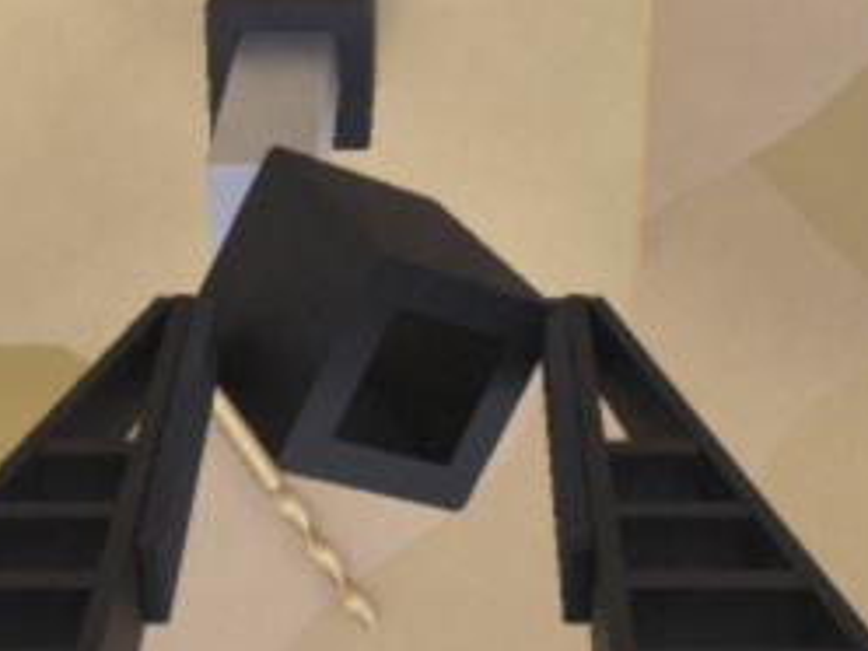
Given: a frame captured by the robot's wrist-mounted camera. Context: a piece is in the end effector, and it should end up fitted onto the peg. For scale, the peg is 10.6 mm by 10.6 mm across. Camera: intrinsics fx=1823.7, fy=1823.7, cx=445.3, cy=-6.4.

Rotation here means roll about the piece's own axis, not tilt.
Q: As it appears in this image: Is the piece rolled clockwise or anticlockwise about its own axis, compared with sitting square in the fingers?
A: clockwise
